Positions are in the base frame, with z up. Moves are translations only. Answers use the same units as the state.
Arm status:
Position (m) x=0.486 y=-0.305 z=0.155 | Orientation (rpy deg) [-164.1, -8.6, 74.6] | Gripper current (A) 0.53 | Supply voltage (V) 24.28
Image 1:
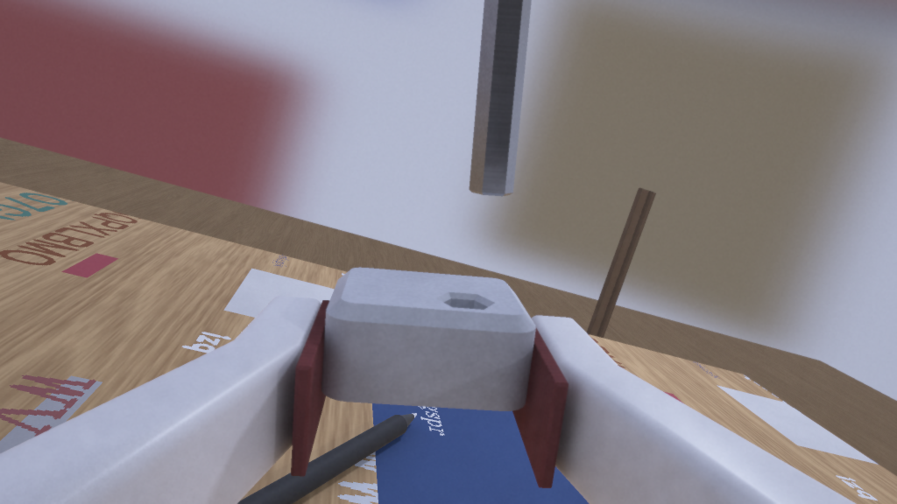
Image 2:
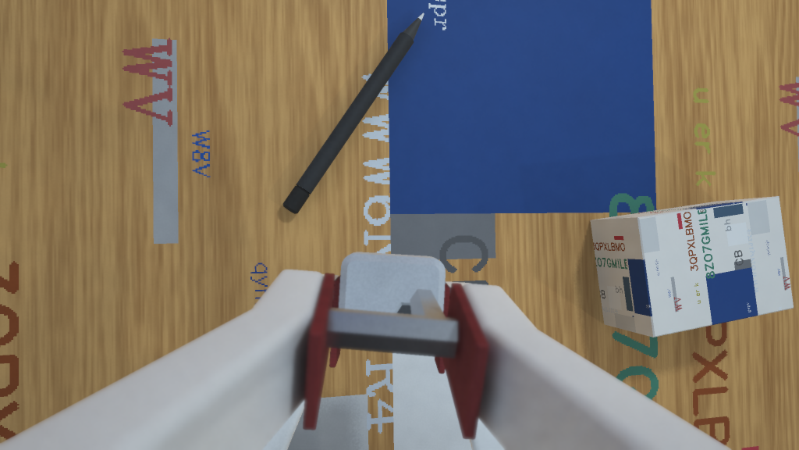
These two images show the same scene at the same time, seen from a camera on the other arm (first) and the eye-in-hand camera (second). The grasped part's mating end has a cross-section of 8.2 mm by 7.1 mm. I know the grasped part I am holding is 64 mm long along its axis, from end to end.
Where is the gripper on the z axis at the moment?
0.155 m

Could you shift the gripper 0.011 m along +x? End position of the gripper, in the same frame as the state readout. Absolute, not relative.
x=0.497 y=-0.305 z=0.155
